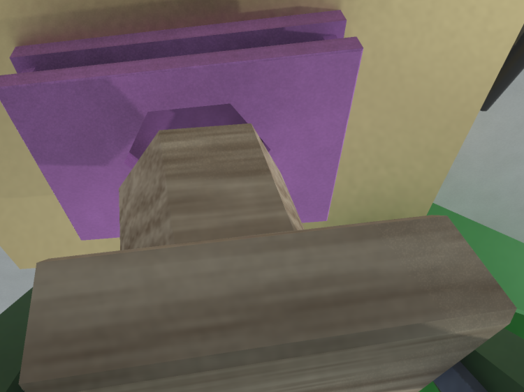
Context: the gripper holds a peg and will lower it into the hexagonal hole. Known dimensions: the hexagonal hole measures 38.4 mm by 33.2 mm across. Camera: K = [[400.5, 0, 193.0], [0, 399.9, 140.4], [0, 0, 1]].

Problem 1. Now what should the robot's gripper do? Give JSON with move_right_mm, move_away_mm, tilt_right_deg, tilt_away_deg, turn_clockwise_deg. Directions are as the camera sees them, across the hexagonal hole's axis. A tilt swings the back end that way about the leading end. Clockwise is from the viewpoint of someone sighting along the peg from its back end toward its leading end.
{"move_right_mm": -1.1, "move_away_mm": 9.8, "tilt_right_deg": -8, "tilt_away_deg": 1, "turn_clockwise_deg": -9}

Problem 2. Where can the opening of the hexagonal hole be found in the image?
[196, 156]

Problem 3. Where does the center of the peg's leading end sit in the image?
[202, 180]

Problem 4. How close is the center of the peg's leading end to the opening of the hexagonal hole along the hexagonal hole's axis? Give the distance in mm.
16 mm

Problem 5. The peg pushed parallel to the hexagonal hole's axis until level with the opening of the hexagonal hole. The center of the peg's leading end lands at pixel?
[199, 128]
